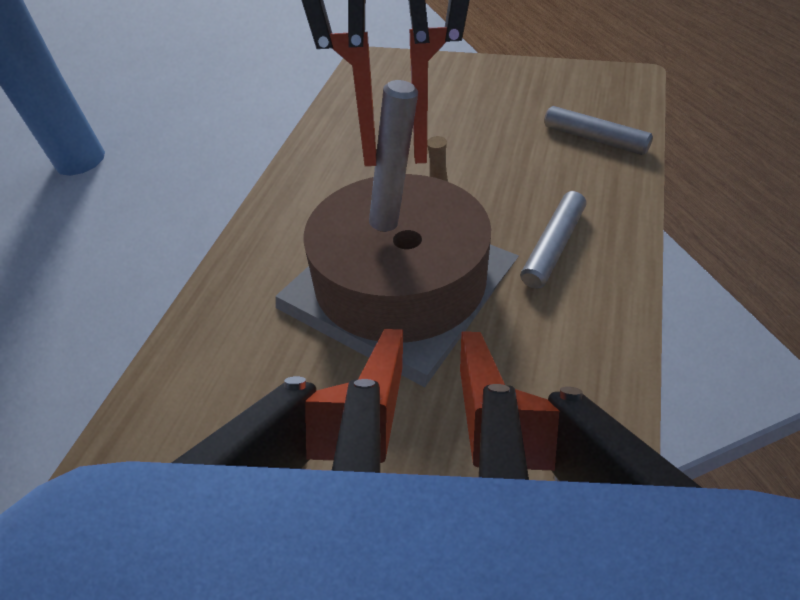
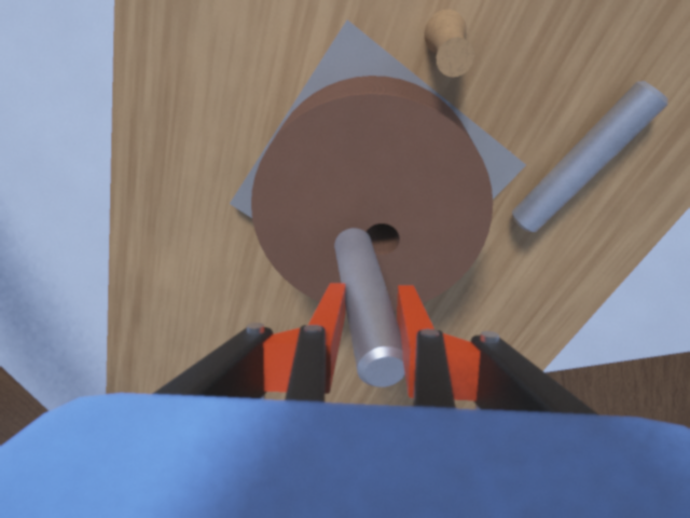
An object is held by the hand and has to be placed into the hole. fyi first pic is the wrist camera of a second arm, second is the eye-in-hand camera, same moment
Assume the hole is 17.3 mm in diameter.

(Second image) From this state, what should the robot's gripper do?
Tilt the object's tail end 9.8° left, pivoting on its tip. Move the object 13.7 mm right and 2.9 mm farther from the camera. Then slide it straight in.
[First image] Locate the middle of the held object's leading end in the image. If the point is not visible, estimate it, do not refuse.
(383, 224)
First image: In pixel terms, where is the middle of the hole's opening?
(407, 239)
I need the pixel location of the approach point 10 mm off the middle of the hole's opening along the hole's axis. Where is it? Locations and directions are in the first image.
(406, 226)
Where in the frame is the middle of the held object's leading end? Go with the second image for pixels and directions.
(352, 242)
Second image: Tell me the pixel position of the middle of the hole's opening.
(381, 239)
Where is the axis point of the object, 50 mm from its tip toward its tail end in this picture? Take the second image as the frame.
(368, 307)
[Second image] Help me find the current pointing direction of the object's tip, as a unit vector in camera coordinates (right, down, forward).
[-0.11, -0.51, 0.85]
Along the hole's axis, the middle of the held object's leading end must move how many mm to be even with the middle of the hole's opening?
9.5 mm
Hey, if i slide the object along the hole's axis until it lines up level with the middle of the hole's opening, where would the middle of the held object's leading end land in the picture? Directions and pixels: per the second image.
(353, 232)
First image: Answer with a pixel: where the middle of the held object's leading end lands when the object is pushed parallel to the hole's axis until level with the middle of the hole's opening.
(384, 237)
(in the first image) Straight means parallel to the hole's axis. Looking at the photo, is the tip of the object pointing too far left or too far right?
It's pointing too far left.
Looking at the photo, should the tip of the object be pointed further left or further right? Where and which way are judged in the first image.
It should be pointed further right.
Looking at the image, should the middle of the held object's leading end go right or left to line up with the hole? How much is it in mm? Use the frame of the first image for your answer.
right, 13.6 mm
